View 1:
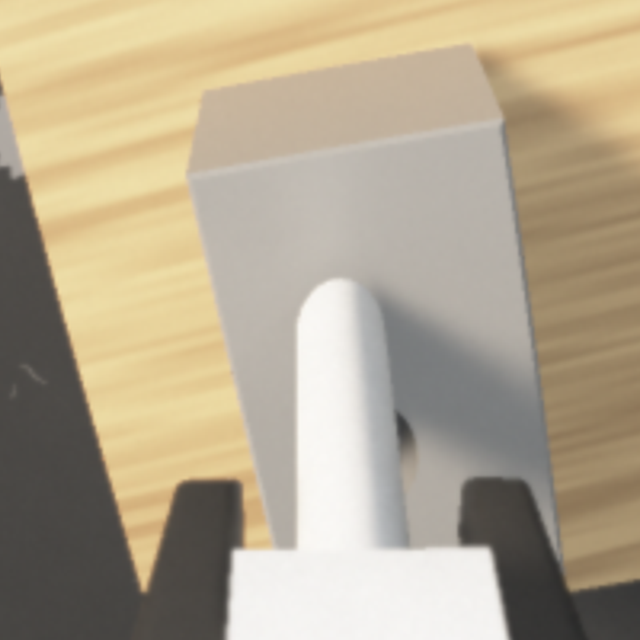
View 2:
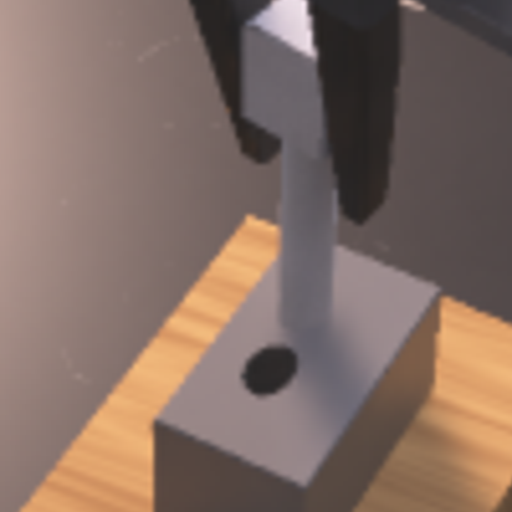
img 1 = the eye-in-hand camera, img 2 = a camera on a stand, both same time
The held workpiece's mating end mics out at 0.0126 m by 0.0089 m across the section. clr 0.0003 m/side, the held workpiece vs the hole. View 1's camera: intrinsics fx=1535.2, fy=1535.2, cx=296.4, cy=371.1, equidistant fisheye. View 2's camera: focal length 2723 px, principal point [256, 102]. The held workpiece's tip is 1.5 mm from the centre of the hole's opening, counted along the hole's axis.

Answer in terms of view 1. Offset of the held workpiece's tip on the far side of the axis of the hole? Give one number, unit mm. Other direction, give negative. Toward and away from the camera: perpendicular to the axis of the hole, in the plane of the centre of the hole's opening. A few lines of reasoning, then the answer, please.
View 1: tip at [340, 335], hole at [373, 454]
View 2: tip at [304, 309], hole at [270, 370]
Let g be the gap along the axis, d the offset away from view 1's camera, and s the offset to the right in view 1
s ≈ -2.5 mm
In view 1 it looks -12.4 mm out along the axis: 0.49 g + 0.87 d + 0.01 s = -12.4
In view 2 it looks 11.6 mm out along the axis: 0.64 g - 0.64 d - 0.42 s = 11.6
Solving: g = 1.4 mm, d = -15.0 mm
So: -15.0
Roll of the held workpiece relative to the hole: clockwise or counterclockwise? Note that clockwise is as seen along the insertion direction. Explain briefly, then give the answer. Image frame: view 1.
Across its tip, its midline runs from [297, 335] to [384, 335]
Matched to the hole, that would run from [298, 343] to [383, 328]
So it's rolled about 11° clockwise
So: Clockwise
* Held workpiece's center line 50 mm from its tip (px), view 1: [358, 626]
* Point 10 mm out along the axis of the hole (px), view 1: [377, 503]
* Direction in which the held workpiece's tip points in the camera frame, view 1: [0.00, -0.45, 0.89]
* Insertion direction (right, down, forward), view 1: [0.00, -0.44, 0.90]
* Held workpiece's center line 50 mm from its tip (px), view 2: [312, 123]
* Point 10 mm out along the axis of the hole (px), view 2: [271, 335]
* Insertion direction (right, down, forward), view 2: [-0.02, 0.71, 0.70]
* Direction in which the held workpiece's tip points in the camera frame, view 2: [-0.01, 0.71, 0.70]
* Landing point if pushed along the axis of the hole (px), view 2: [304, 314]
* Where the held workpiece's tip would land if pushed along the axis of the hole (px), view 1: [340, 329]
